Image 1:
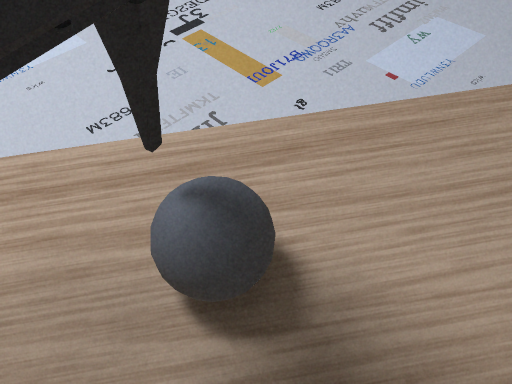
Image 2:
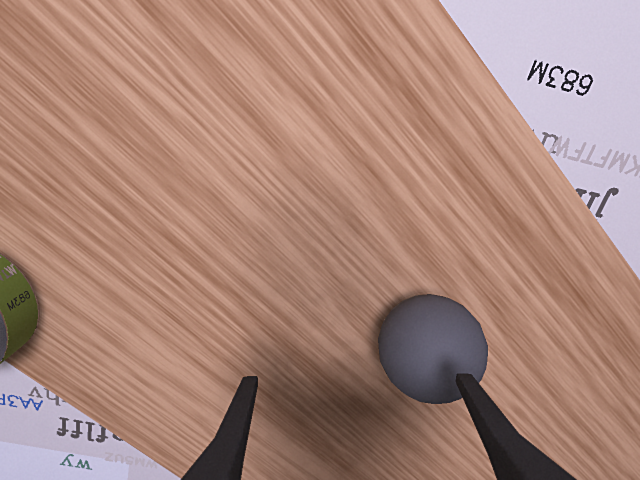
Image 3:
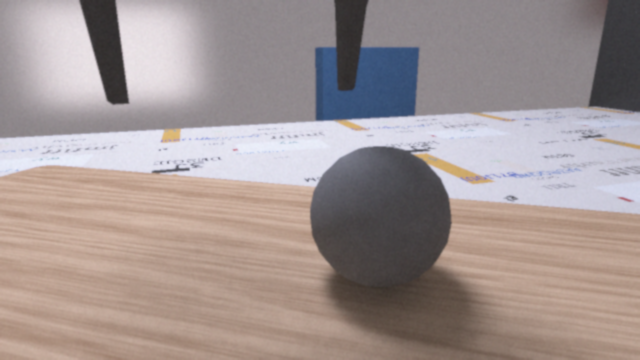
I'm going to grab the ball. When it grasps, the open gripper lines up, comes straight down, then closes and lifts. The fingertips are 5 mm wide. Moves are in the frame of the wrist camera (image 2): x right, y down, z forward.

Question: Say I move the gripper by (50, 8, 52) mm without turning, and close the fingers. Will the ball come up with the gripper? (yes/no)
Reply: yes
